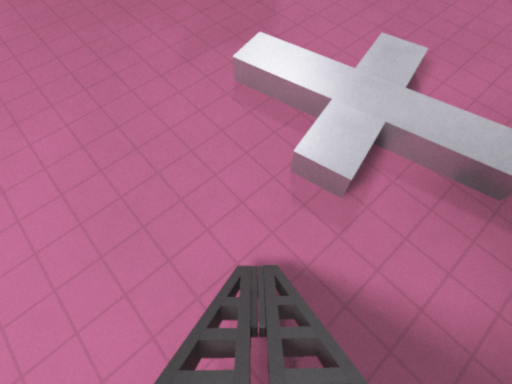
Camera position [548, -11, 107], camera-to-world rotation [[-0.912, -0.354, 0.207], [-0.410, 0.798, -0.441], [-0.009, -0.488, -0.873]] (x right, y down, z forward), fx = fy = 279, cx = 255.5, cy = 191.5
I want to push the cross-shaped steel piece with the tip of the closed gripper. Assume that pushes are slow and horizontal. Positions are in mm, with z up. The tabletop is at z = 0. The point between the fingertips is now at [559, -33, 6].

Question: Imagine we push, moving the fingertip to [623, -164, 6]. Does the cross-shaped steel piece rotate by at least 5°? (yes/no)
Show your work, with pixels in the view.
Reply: The push goes from [257, 270] to [247, 30].
In the view, it goes mostly up.
The center of mass is at [364, 105].
The push's line passes left of the center of mass.
Pushing up, left of the center of mass, turns it clockwise.
Answer: yes

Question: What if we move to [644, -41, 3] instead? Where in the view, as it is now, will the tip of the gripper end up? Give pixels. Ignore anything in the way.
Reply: [89, 176]

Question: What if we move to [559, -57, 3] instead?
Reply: [281, 217]
